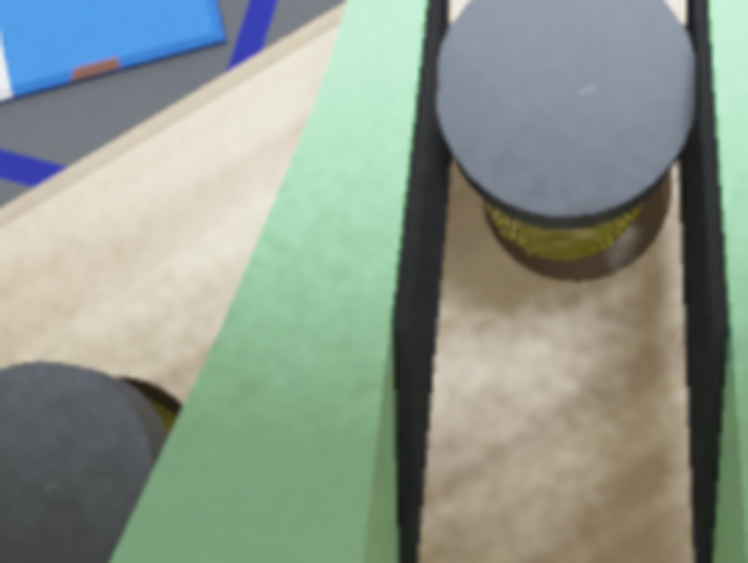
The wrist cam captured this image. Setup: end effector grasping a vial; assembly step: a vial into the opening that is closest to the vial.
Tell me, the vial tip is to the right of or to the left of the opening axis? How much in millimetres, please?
Left, 0.8 mm
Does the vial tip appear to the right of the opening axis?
No
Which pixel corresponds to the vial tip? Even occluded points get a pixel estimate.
(564, 176)
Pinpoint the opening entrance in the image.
(576, 183)
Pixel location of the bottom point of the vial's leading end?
(563, 252)
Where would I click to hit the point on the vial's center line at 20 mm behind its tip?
(565, 135)
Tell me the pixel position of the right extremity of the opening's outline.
(673, 184)
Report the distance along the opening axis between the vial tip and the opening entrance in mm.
Unclear when looking along the axis: probably 0 to 10 mm. A side view would settle it.
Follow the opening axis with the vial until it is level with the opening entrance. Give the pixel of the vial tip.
(564, 183)
